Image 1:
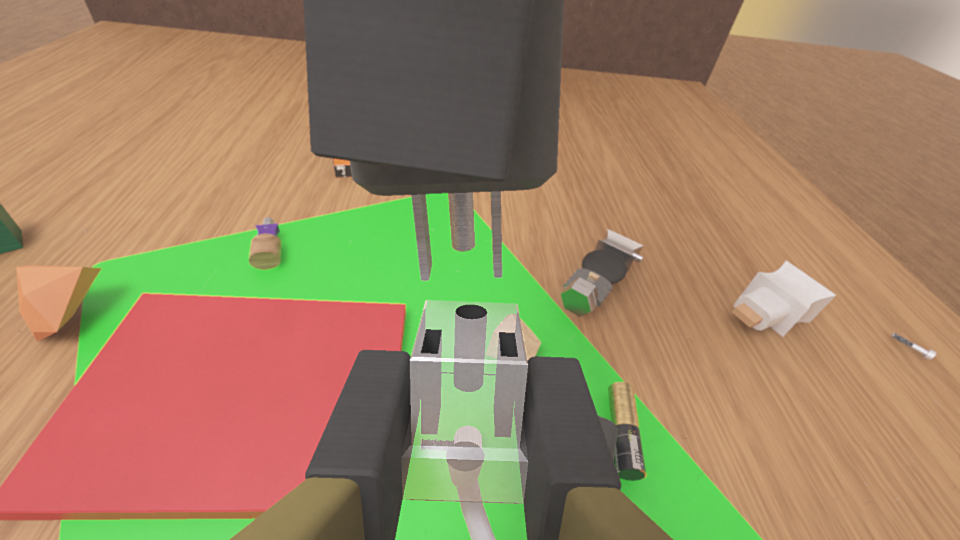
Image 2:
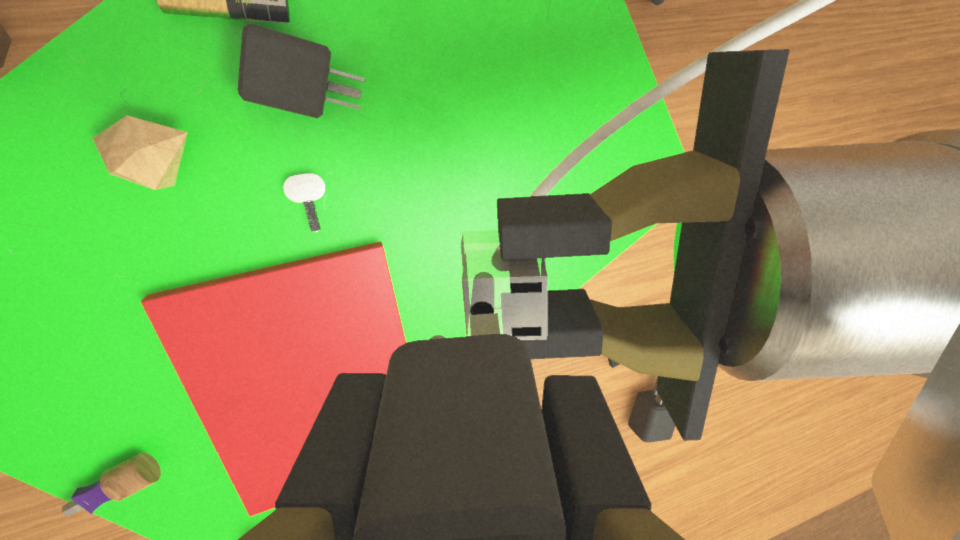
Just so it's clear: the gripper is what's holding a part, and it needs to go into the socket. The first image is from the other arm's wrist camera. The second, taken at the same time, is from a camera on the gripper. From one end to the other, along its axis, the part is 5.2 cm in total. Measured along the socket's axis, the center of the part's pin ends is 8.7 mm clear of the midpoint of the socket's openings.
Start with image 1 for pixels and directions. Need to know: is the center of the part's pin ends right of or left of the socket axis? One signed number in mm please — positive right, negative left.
-1.9

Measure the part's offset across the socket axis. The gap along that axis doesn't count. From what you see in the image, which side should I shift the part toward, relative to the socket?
The right

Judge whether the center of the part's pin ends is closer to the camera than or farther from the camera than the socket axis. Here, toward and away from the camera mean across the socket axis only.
farther

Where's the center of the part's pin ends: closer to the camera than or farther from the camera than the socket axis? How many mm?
farther, 10.0 mm

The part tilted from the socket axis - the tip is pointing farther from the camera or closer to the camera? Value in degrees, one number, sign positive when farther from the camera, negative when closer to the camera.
4

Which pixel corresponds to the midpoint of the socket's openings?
(470, 327)

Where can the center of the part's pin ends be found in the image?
(462, 260)

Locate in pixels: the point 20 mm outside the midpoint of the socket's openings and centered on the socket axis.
(475, 217)

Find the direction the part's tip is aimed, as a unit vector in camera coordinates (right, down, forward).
[0.04, 0.90, 0.44]

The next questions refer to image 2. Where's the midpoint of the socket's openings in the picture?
(505, 310)

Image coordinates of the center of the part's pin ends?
(463, 339)

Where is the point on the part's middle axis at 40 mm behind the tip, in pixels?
(466, 508)

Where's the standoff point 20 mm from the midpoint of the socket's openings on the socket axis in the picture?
(507, 361)

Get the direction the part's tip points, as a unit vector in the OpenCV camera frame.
[-0.04, -0.51, 0.86]

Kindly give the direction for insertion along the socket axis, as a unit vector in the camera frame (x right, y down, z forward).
[0.03, -0.44, 0.90]

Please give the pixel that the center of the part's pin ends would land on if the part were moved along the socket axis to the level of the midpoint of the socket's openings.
(466, 319)

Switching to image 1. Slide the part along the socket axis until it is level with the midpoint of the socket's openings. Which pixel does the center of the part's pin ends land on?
(461, 301)
